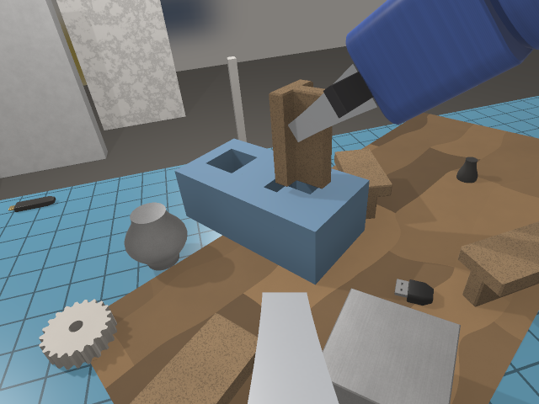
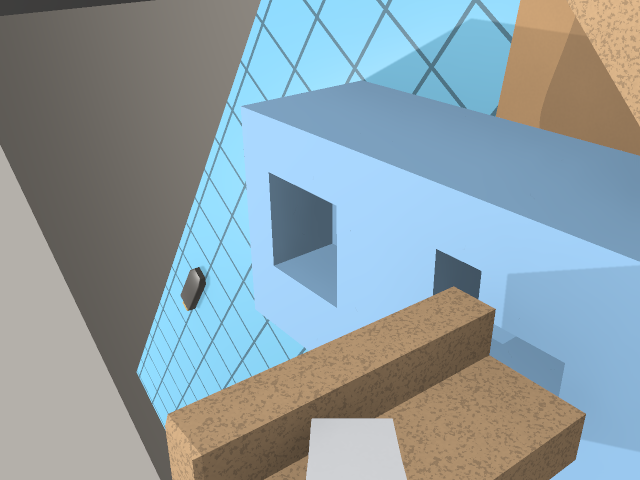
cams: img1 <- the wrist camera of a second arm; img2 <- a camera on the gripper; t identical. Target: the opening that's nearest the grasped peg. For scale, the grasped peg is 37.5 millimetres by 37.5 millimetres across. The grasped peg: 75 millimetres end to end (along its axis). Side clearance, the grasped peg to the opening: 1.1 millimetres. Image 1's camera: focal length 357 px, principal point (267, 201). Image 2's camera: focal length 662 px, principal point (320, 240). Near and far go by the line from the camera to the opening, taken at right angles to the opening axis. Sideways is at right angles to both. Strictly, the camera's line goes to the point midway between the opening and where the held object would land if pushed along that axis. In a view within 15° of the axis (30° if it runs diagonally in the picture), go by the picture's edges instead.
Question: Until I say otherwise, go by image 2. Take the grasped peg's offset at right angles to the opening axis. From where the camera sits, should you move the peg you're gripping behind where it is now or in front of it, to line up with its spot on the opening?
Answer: Behind

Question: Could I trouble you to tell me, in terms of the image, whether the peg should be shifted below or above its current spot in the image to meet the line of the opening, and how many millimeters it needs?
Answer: Above, 10.3 mm

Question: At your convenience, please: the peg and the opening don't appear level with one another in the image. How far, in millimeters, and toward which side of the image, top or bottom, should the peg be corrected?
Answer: Toward the top, 10.3 mm

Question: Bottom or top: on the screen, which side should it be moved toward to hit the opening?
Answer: top
